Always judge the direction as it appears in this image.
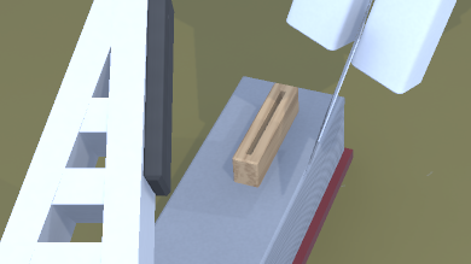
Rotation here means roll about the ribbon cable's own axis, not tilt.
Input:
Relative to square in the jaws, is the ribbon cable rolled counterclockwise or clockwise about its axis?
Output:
counterclockwise
